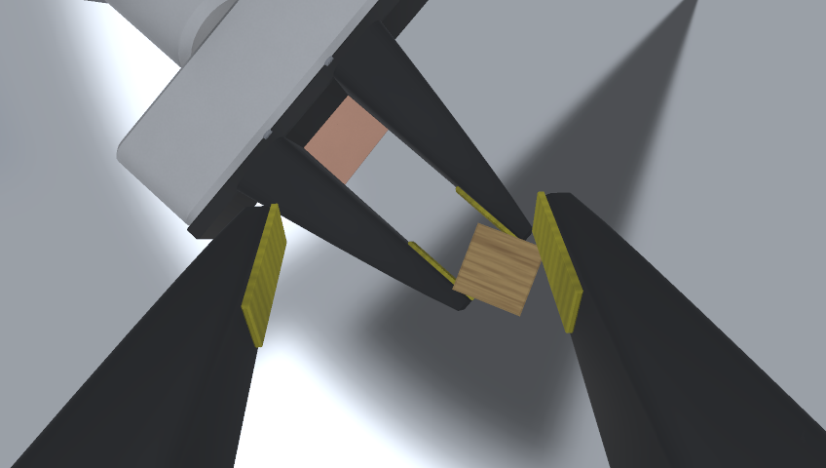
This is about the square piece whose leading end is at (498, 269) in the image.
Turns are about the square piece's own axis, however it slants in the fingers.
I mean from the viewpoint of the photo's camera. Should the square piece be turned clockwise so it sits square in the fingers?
Yes
